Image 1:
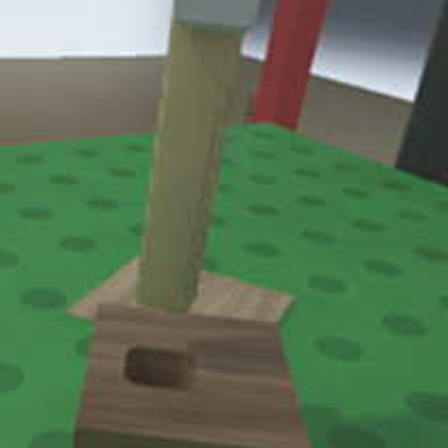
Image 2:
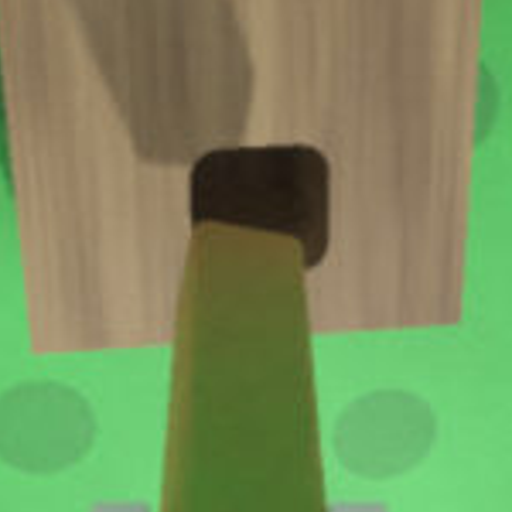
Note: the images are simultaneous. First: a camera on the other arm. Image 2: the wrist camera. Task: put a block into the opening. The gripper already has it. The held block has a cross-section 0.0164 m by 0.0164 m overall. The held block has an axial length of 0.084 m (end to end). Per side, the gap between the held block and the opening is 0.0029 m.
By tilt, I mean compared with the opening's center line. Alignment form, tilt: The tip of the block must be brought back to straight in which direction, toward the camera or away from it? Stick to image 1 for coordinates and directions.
The tip must be brought back 7° away from the camera.
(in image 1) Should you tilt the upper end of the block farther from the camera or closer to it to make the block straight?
closer
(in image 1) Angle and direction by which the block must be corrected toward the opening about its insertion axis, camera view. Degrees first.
13° counterclockwise
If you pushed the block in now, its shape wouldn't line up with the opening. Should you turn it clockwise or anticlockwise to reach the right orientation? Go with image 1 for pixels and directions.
Turn it anticlockwise.
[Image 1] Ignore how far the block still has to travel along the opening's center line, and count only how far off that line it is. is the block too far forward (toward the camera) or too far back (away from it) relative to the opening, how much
too far back, 6 mm
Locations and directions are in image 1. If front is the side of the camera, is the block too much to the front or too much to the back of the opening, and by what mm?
Too much to the back, 6 mm.
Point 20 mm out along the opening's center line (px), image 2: [277, 266]
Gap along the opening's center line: 20 mm
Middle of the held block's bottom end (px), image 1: [165, 299]
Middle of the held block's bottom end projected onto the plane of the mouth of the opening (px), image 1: [156, 357]
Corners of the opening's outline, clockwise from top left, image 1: [126, 344], [194, 352], [196, 392], [122, 383]
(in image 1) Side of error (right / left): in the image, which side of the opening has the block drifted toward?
Left
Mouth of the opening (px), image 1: [160, 367]
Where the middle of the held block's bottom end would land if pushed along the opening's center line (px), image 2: [224, 221]
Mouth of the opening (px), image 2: [260, 212]
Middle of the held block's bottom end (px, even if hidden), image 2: [238, 277]
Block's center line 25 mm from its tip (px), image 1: [178, 215]
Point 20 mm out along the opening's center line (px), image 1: [169, 310]
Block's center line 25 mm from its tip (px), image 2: [238, 360]
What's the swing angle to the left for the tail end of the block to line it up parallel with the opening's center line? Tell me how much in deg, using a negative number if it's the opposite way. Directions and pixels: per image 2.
-6
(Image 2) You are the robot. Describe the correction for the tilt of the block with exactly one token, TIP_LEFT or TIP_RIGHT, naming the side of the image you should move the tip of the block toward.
TIP_LEFT
